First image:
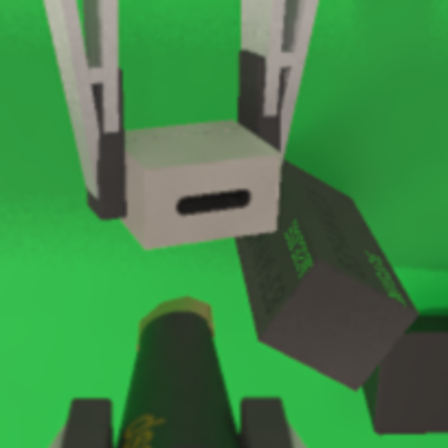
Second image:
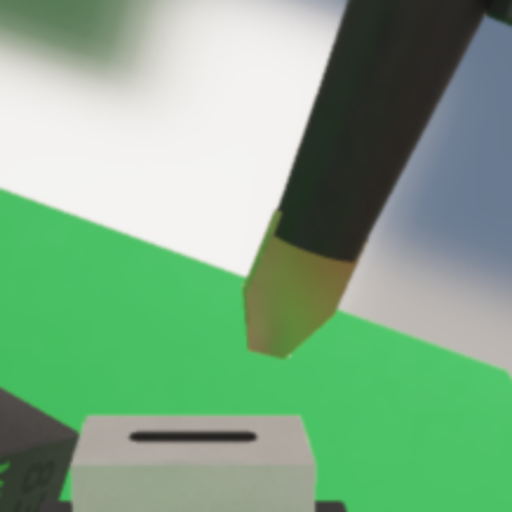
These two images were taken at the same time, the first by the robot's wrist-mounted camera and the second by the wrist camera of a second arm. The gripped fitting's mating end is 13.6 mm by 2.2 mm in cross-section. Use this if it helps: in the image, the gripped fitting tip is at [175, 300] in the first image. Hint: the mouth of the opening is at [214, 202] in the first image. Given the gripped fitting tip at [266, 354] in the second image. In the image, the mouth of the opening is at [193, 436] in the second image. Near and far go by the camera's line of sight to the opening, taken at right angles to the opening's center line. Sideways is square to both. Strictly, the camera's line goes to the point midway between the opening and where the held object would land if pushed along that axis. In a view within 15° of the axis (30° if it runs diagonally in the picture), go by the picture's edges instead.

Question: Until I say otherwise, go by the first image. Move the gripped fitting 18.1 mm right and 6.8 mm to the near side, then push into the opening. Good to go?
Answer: No. Tilt the gripped fitting's tail end 11° right and 18° to the far side, pivoting on its leading end. Twist it 14° clockwise, as seen from its tail end. Then make that move, and slide it straight in.
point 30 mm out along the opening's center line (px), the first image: [285, 267]
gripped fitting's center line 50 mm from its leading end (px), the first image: [176, 433]
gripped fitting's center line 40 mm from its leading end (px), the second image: [392, 61]
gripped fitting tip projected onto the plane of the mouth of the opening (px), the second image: [265, 393]
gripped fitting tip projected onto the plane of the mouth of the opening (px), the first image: [165, 287]
